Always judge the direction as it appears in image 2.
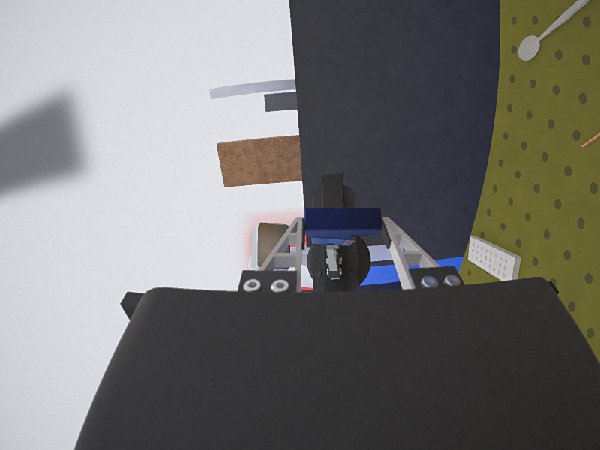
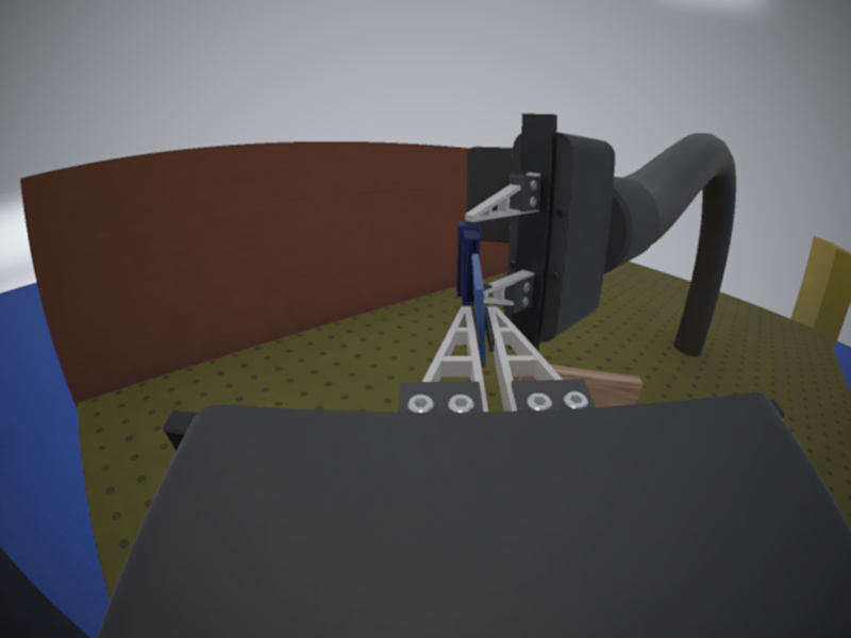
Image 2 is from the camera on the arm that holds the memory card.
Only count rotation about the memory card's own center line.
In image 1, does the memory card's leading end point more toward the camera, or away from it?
Toward
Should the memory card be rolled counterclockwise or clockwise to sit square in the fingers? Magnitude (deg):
Clockwise, 5 degrees
